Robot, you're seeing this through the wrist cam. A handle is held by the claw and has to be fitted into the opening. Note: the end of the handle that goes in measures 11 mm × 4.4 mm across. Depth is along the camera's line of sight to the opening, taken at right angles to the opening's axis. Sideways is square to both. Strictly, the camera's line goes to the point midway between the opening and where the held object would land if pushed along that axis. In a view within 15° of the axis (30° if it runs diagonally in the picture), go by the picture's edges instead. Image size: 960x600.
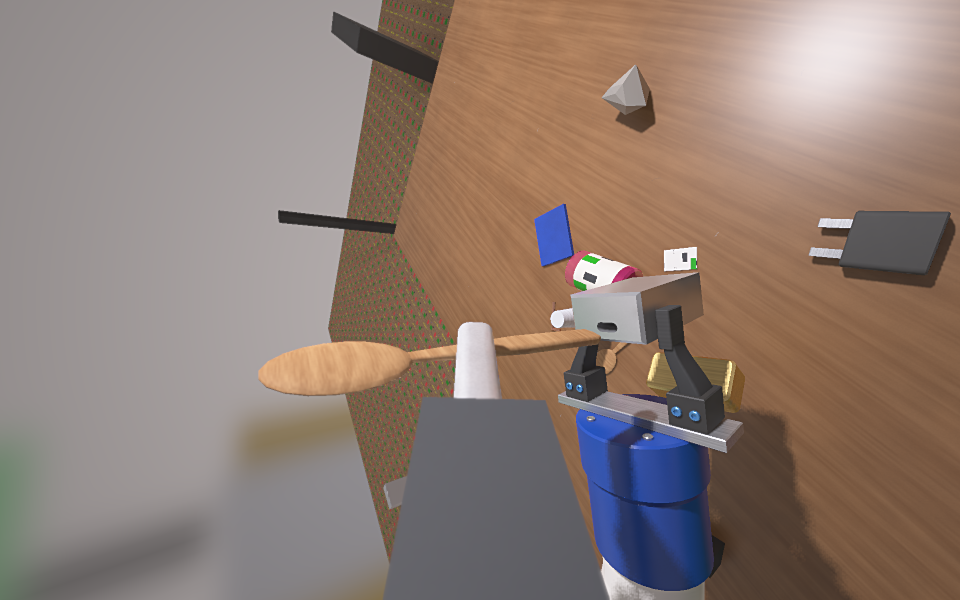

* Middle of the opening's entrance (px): [606, 327]
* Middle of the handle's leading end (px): [595, 336]
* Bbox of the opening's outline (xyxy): [597, 322, 617, 332]
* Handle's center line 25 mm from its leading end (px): [556, 340]
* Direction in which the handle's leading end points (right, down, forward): [0.85, -0.02, 0.52]
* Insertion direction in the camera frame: [0.80, -0.19, 0.57]
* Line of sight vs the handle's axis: 40°
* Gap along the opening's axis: 22.3 mm
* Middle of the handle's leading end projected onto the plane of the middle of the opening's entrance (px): [621, 325]

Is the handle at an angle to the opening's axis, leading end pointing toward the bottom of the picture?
Yes

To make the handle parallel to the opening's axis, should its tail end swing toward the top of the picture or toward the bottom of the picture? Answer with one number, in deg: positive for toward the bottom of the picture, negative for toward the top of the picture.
10

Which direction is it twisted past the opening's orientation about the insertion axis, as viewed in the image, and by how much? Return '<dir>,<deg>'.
clockwise,21

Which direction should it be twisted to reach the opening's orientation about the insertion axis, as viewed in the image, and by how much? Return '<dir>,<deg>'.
counterclockwise,21

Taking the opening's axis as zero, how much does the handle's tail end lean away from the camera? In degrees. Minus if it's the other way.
0

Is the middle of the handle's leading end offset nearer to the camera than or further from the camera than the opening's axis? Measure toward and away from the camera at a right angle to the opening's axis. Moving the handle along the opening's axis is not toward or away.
Nearer

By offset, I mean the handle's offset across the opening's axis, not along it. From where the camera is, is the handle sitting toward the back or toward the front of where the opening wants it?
front
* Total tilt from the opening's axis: 10°
